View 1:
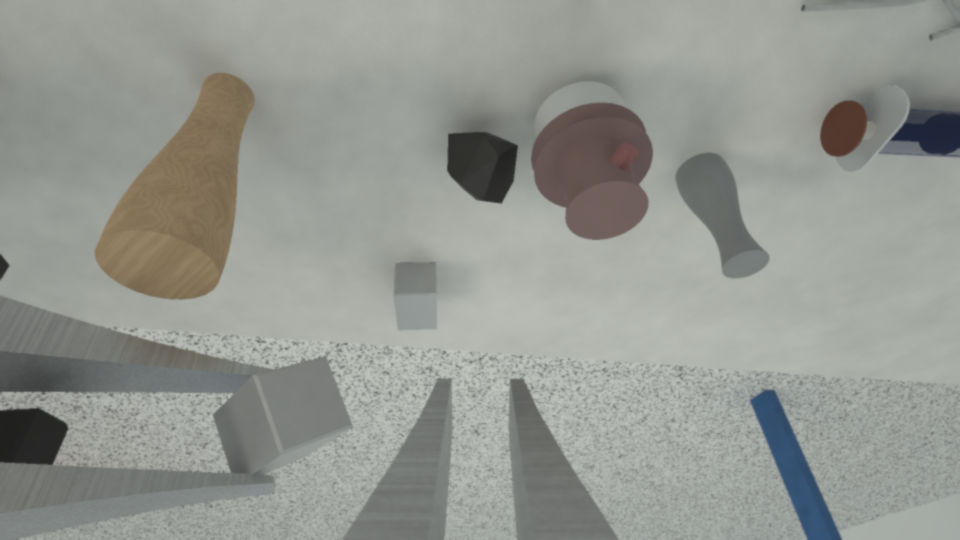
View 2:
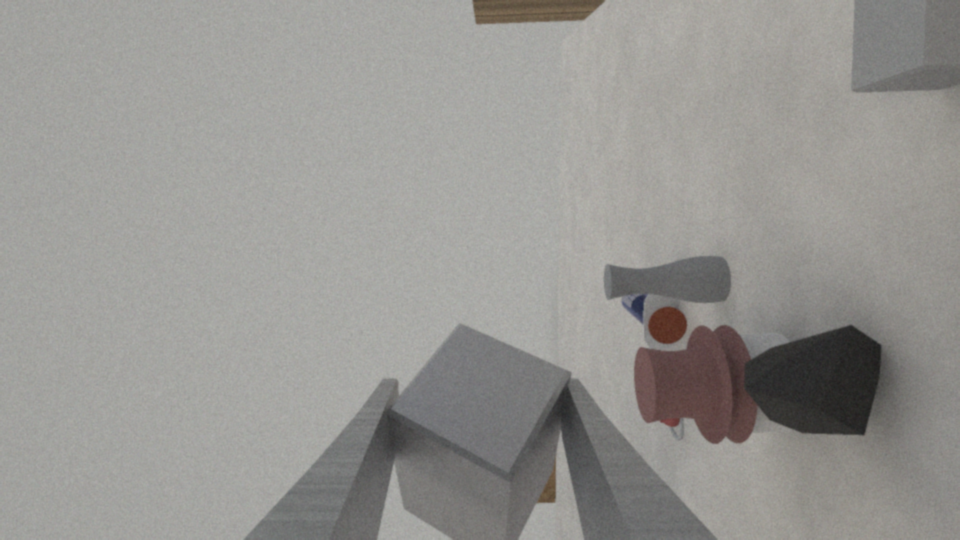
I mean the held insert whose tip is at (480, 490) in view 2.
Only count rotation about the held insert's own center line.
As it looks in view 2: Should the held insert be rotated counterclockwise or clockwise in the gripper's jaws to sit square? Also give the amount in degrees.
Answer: Counterclockwise, 30 degrees
